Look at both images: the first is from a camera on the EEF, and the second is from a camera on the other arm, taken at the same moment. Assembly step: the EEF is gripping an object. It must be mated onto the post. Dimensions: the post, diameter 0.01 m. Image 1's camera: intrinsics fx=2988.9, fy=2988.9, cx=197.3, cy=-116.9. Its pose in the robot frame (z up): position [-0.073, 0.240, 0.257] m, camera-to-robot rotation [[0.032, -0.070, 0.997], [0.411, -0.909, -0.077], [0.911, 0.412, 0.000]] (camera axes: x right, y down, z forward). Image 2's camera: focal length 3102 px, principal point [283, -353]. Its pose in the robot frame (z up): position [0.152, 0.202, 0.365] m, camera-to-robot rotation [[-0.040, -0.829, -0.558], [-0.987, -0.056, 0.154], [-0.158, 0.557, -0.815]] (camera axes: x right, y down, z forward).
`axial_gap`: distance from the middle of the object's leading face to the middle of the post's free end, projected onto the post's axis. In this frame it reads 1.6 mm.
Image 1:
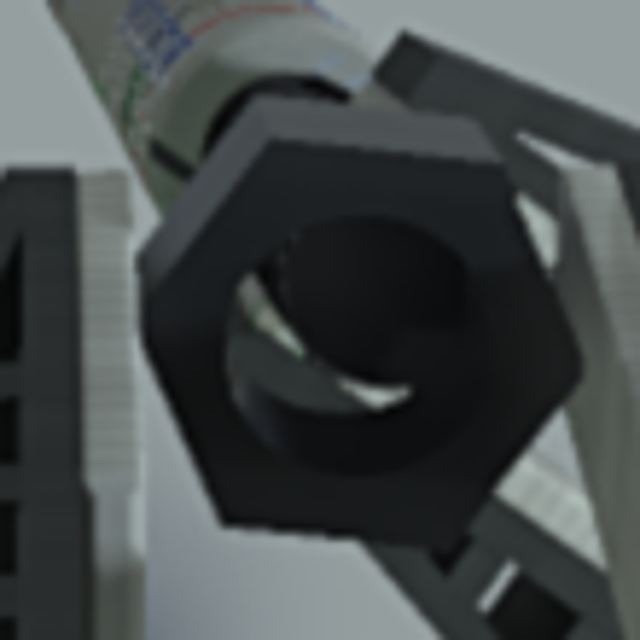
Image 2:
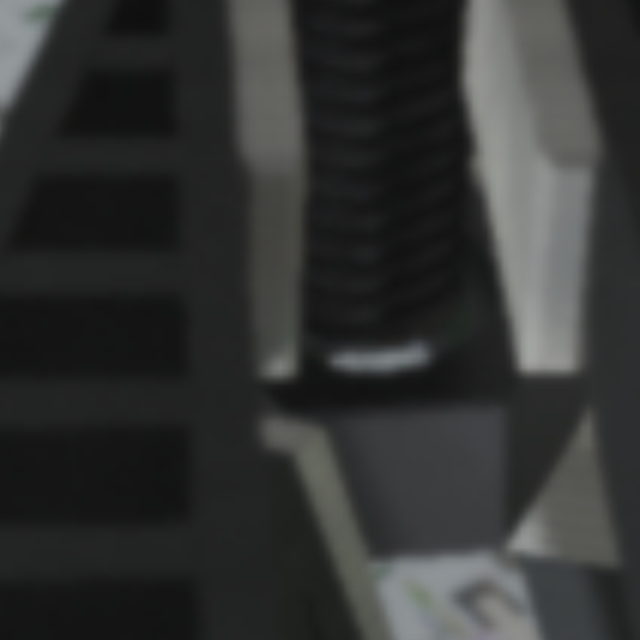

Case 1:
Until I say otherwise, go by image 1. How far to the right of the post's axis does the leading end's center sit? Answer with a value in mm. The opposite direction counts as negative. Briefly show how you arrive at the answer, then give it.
Leading end at [340, 289], post at [392, 282]
Gap along the axis ≈ 1.6 mm
Pushed straight on, it lands at [335, 282]
Its miss has a component of 57.6 px to the left
Scale that way ≈ 23.01 px/mm
Offset = 57.6 / 23.01 = 2.5 mm
So: -2.5
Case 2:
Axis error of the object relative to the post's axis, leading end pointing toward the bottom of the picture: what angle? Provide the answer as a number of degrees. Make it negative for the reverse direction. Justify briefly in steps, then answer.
Leading end at [340, 289]
10 mm back along its center line: [364, 357]
If it were straight, that would be at [380, 341]
The difference has a component of 15.6 px toward the bottom of the picture
At about 25.23 px/mm, that's 15.6 / 25.23 = 0.6 mm
Its back end leans asin(0.6 / 10) = 3° that way, so its leading end points toward the top of the picture
So: -3
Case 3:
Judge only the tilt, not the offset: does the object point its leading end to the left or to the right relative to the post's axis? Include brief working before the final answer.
Leading end at [340, 289]
10 mm back along its center line: [364, 357]
If it were straight, that would be at [380, 341]
The difference has a component of 15.2 px to the left
At about 25.29 px/mm, that's 15.2 / 25.29 = 0.6 mm
Its back end leans asin(0.6 / 10) = 3° that way, so its leading end points to the right
So: right
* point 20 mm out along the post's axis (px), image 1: [486, 394]
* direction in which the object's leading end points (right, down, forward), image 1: [-0.05, -0.13, 0.99]
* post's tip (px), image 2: [348, 287]
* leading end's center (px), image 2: [375, 285]
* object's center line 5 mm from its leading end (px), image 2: [379, 372]
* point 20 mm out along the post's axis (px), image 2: [328, 630]
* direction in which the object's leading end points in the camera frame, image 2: [-0.05, -0.88, -0.47]
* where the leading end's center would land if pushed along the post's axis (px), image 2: [377, 257]
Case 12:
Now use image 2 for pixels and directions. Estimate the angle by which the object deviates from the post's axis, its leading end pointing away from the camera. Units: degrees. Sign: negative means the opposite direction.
-1
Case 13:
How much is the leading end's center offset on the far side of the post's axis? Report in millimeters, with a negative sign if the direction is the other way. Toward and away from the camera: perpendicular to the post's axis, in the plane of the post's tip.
+2.2
